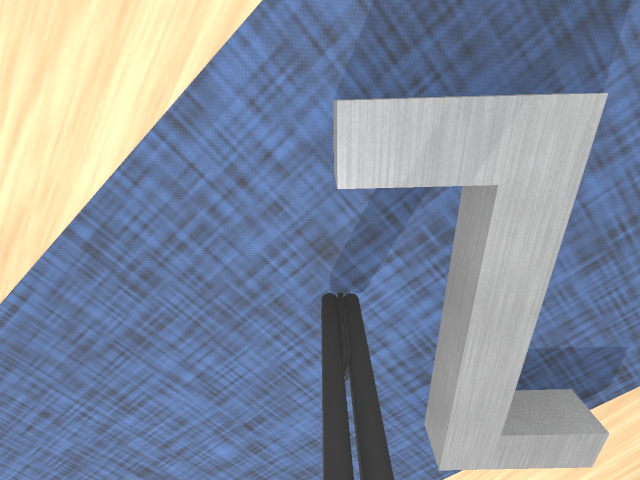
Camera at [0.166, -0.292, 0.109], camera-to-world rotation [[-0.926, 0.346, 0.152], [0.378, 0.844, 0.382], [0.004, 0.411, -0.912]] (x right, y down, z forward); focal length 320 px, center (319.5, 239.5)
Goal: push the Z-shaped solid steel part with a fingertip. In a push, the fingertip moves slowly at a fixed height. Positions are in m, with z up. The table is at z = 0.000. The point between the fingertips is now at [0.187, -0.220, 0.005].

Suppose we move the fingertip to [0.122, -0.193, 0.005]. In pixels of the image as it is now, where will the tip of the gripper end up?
[516, 305]

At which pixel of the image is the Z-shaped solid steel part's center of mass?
[484, 315]

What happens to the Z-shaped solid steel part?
It slides along with almost no turn.

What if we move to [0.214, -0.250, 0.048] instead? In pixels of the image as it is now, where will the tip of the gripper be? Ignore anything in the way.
[200, 348]

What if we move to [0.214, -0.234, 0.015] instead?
[256, 312]

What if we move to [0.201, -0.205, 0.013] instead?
[319, 356]
